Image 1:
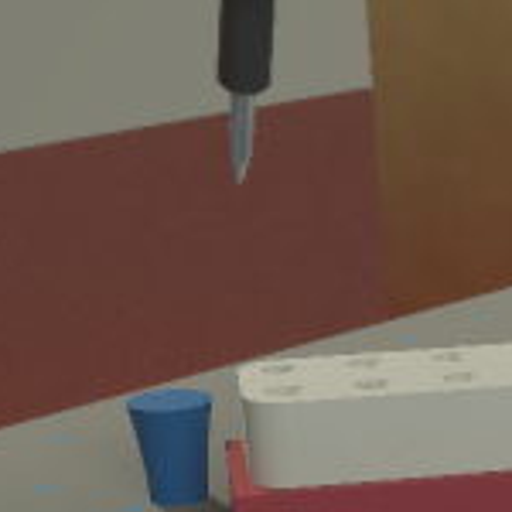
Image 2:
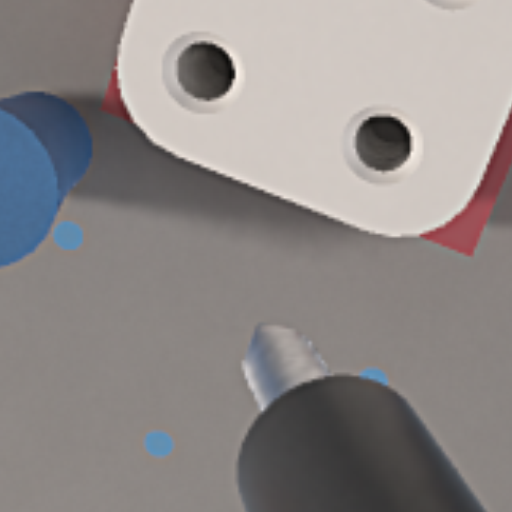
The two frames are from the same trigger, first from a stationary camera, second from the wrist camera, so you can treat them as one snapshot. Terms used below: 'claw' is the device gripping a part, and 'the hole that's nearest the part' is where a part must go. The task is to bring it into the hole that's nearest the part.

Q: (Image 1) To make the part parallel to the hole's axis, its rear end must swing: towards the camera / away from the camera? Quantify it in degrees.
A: away, 18°
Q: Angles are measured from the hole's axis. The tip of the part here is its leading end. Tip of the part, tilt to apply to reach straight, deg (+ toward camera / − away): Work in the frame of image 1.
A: 18°
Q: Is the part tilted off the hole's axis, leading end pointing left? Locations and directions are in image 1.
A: yes
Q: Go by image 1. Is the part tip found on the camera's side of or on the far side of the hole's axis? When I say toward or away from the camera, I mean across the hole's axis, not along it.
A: far side
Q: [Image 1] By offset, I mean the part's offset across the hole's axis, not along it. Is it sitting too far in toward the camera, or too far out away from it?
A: Too far out away from it
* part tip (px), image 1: (238, 182)
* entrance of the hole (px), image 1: (284, 390)
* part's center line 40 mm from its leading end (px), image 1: (245, 37)
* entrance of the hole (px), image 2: (382, 145)
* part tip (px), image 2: (261, 327)
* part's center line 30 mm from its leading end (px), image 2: (339, 474)
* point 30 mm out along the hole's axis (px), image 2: (355, 205)
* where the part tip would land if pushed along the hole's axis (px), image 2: (337, 183)
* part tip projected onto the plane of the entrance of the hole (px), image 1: (257, 388)
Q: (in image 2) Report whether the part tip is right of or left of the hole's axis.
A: left
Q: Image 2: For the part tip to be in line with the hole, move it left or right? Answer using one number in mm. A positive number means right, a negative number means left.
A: 6
